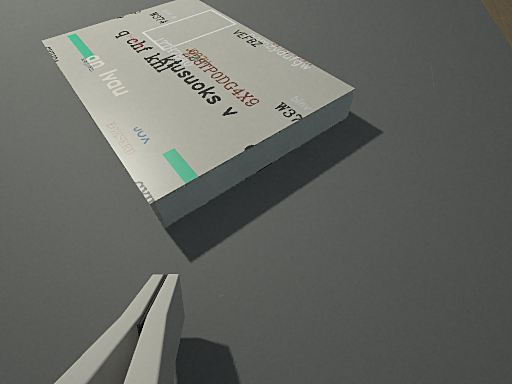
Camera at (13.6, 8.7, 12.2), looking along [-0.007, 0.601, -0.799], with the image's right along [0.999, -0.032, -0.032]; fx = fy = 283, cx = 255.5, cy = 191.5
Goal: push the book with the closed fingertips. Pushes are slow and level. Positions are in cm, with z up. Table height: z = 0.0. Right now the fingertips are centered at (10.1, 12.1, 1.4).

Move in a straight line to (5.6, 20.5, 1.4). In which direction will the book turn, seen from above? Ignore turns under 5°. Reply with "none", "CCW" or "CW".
none

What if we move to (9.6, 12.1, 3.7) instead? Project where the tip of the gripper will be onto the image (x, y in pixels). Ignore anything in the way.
(133, 275)
